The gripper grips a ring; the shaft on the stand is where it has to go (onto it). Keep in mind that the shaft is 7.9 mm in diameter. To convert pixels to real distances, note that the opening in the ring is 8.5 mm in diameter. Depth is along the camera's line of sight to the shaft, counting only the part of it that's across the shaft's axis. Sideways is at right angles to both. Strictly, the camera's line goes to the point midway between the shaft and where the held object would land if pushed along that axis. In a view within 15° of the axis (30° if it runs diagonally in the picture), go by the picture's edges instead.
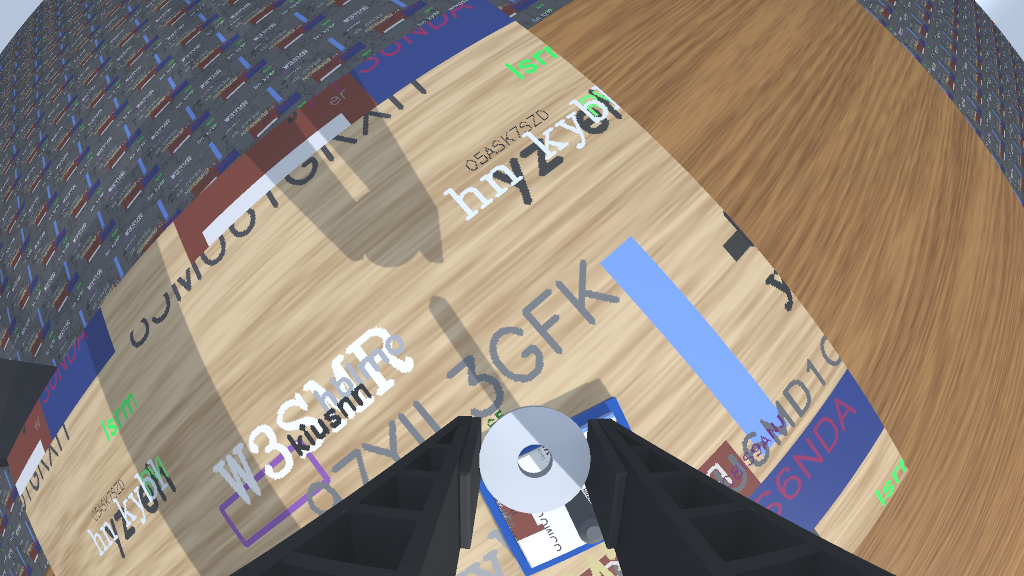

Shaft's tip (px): [594, 533]

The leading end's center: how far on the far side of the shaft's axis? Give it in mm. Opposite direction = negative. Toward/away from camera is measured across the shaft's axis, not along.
-28.0

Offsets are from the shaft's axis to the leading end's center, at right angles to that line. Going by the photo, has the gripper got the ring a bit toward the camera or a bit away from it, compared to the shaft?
A bit toward the camera, 28.0 mm.
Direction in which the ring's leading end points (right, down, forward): [-0.01, 0.23, 0.97]
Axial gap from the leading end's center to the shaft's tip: 2.8 mm
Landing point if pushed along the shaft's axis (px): [533, 455]
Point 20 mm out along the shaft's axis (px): [610, 560]
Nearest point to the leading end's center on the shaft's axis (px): [596, 536]

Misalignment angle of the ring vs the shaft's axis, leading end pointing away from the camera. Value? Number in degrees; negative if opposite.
0.0
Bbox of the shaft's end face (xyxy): [586, 526, 601, 540]
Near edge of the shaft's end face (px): [590, 527]
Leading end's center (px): [533, 456]
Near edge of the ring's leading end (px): [511, 410]
